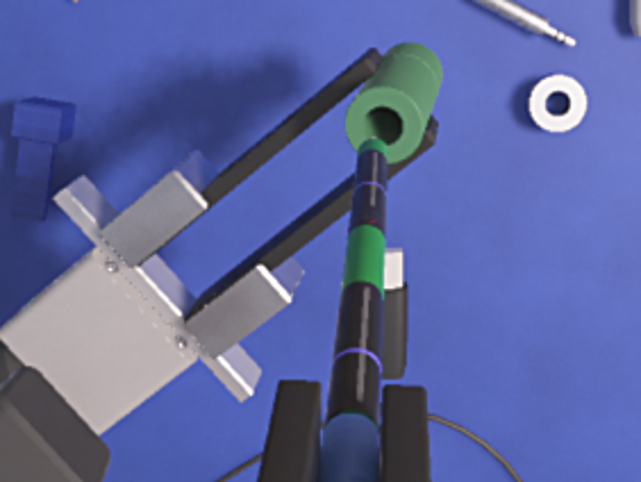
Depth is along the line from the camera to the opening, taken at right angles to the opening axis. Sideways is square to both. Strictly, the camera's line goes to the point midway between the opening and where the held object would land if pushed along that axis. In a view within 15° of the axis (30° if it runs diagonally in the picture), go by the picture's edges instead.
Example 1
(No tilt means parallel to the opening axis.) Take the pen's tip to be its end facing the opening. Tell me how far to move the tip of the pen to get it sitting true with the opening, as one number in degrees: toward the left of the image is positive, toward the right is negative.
-7.0°
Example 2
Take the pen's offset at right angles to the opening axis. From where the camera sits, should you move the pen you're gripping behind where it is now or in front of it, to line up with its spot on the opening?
Behind
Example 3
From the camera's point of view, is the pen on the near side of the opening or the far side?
The near side.
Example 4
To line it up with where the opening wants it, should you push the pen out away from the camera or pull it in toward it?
Push out
